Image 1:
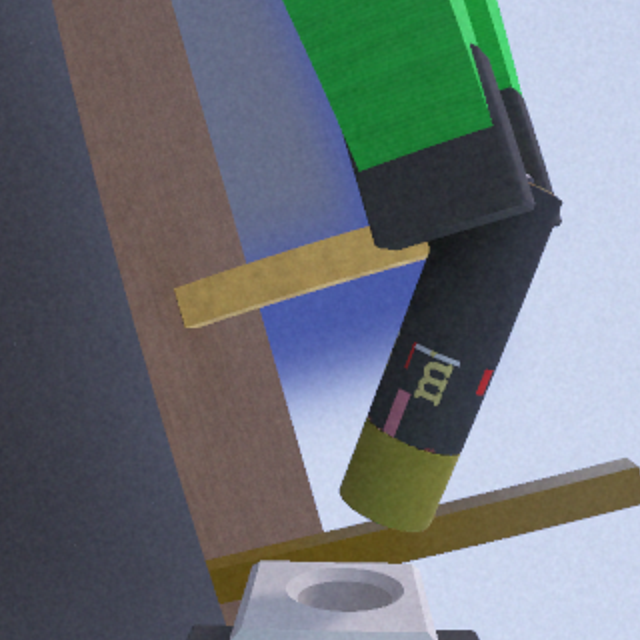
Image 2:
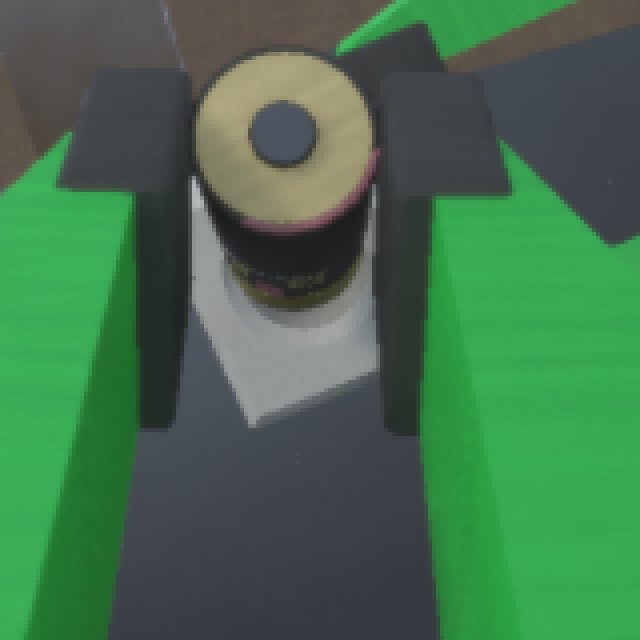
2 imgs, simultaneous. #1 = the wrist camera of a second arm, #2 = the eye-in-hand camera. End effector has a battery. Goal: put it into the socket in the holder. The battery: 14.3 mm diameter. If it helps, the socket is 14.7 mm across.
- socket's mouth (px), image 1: (345, 588)
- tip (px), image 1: (384, 508)
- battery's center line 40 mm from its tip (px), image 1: (487, 248)
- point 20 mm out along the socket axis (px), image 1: (348, 460)
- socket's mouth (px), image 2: (303, 270)
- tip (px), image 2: (294, 244)
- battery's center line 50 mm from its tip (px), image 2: (283, 136)
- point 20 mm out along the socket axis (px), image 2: (302, 309)
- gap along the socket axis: 13.2 mm
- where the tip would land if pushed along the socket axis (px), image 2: (295, 222)
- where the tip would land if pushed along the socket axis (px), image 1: (380, 592)

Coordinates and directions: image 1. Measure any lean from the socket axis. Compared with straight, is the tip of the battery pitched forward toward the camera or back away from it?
The tip is pitched back away from the camera.

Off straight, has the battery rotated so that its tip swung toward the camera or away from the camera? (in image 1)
Away from the camera

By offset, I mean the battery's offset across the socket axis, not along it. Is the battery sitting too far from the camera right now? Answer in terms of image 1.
No

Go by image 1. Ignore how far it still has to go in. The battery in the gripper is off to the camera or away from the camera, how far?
To the camera, 1.2 mm.

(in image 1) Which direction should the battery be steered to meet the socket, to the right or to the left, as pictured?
It should be steered to the left.

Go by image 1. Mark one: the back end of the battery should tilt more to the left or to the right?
left

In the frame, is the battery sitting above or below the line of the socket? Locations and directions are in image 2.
Above

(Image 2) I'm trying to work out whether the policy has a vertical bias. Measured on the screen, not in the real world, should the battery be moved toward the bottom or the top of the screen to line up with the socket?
Bottom
